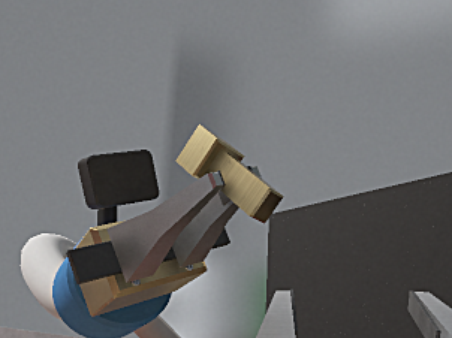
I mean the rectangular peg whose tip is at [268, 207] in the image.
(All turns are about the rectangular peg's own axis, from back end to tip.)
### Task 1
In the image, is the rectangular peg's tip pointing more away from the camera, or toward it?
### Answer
toward
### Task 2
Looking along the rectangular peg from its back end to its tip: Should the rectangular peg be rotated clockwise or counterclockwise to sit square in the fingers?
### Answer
clockwise
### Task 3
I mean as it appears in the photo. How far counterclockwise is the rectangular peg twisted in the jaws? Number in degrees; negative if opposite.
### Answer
-31
